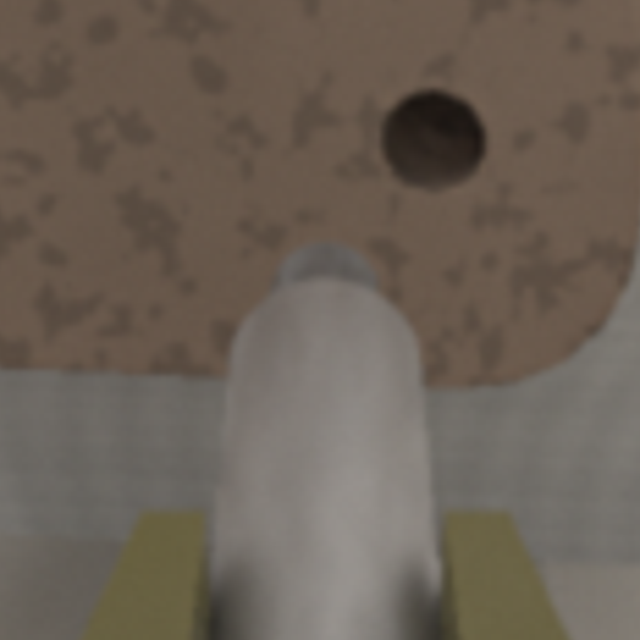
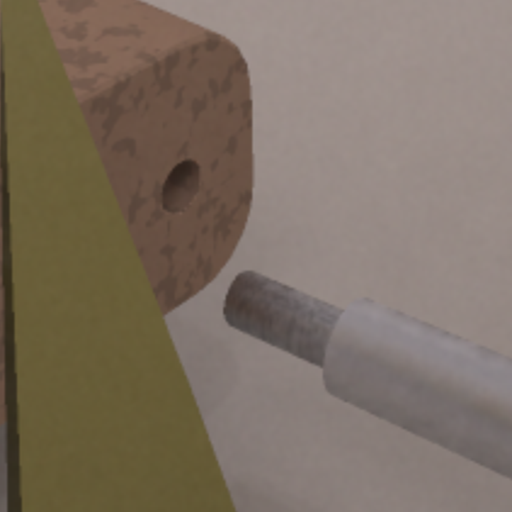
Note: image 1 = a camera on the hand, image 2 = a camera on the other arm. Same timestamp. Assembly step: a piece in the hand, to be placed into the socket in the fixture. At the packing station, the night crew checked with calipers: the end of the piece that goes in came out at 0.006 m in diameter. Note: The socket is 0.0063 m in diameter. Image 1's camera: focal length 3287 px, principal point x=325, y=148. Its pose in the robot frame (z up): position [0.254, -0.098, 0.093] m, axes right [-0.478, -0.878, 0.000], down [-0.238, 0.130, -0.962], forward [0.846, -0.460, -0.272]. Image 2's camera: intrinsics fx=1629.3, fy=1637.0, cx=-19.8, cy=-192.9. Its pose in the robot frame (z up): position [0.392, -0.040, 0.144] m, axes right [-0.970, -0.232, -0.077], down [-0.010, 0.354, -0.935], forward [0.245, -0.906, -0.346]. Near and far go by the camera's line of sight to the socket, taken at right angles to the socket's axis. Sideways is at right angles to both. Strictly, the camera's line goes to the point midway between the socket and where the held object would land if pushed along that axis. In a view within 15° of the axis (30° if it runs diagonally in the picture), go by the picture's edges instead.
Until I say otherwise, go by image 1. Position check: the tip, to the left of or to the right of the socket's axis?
Left
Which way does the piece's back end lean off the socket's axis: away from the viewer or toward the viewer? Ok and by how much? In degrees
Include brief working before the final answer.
If it were straight, the piece would be seen about 20° from end-on
It's seen about 18° from end-on
Its back end leans 20 - 18 = 2° toward the viewer, so its tip points away from the viewer
So: Toward, 2°
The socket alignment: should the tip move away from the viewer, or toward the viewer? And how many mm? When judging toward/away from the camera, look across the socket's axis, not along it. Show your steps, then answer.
Image 1: tip at x=325, y=292, socket at x=433, y=141
Image 2: tip at x=239, y=297, socket at x=181, y=187
Let g be the gap along the axis, d the offset away from image 1's camera, and s the offset to the right in image 1
s ≈ -2.5 mm
In image 1 it looks 10.0 mm out along the axis: 0.29 g + 0.96 d + 0.02 s = 10.0
In image 2 it looks 10.1 mm out along the axis: 0.81 g + 0.22 d + 0.54 s = 10.1
Solving: g = 12.3 mm, d = 6.8 mm
So: Toward, 6.8 mm
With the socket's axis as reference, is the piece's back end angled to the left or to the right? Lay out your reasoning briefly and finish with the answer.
Tip at x=325, y=292
30 mm back along its center line: x=325, y=492
If it were straight, that would be at x=240, y=490
The difference has a component of 78.9 px to the right
At about 21.29 px/mm, that's 78.9 / 21.29 = 3.7 mm
Its back end leans asin(3.7 / 30) = 7° that way, so its tip points to the left
So: Right
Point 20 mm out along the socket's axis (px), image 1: x=394, y=242
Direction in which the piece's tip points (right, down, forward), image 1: [0.00, -0.27, 0.96]
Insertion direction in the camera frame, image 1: [0.13, -0.27, 0.95]
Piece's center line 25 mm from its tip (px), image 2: x=463, y=396
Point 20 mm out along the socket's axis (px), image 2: x=327, y=264
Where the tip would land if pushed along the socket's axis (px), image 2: x=153, y=248
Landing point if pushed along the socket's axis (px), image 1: x=352, y=228
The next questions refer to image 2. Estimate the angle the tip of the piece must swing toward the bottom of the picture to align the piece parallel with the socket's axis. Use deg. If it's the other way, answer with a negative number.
-5
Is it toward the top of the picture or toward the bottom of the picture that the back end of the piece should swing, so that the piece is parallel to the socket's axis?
Down
